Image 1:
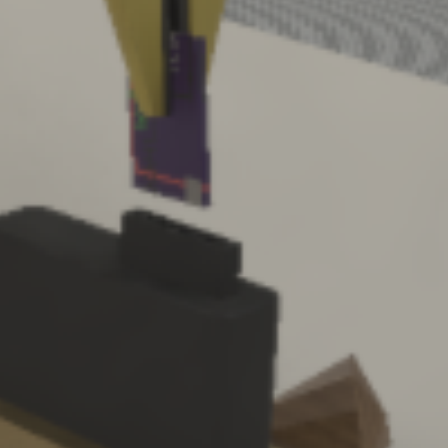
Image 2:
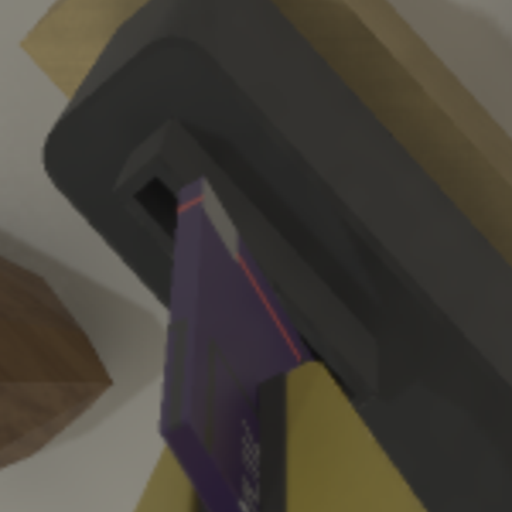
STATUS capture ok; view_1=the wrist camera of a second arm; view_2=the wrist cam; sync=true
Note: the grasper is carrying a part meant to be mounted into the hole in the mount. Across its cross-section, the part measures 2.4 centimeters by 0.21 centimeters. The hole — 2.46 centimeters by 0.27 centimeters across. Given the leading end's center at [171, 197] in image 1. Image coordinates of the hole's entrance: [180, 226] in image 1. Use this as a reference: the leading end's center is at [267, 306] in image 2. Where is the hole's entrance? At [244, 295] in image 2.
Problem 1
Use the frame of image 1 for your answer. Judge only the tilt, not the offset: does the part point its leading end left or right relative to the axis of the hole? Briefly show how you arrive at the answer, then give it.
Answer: Leading end at [171, 197]
10 mm back along its center line: [168, 146]
If it were straight, that would be at [173, 147]
The difference has a component of 4.7 px left
At about 5.28 px/mm, that's 4.7 / 5.28 = 0.9 mm
Its tail end leans asin(0.9 / 10) = 5° that way, so its leading end points right
Answer: right

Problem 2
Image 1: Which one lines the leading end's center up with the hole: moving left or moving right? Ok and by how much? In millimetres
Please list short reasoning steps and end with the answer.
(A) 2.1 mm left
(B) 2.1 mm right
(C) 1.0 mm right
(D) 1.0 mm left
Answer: Leading end at [171, 197], hole at [180, 226]
Gap along the axis ≈ 6.8 mm
Pushed straight in, it lands at [169, 230]
Its miss has a component of 10.8 px left
Scale that way ≈ 5.19 px/mm
Offset = 10.8 / 5.19 = 2.1 mm
Answer: B

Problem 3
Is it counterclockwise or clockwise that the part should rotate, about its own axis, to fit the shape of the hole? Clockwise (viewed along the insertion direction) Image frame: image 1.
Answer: counterclockwise

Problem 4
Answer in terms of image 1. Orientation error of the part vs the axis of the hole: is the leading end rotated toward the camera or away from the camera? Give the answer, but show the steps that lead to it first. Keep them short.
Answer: If it were straight, the part would be seen about 71° from end-on
It's seen about 77° from end-on
Its tail end leans 77 - 71 = 6° away from the camera, so its leading end points toward the camera
Answer: toward

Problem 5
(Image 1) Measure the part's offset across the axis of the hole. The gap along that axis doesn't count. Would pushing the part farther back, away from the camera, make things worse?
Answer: No
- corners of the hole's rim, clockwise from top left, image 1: [129, 212], [139, 209], [233, 241], [223, 245]
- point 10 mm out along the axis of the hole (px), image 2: [234, 348]
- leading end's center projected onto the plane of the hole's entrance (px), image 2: [272, 272]

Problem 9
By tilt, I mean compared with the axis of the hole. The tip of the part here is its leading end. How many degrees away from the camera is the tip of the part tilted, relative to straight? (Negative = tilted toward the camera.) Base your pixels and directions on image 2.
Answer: -6°

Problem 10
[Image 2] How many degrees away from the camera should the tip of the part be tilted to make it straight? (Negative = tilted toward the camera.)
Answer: 6°
